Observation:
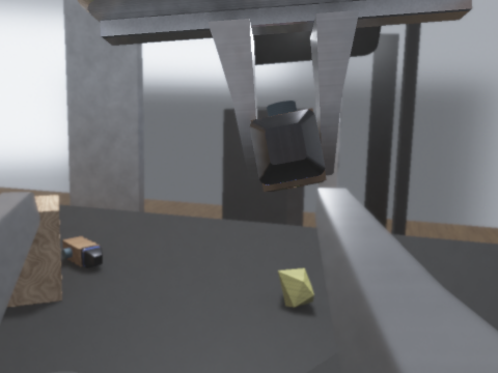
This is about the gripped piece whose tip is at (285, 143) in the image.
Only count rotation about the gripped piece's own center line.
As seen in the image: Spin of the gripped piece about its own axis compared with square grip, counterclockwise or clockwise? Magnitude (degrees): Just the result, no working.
Counterclockwise, 7°
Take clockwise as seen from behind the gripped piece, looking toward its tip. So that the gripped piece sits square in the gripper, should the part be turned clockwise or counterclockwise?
Counterclockwise
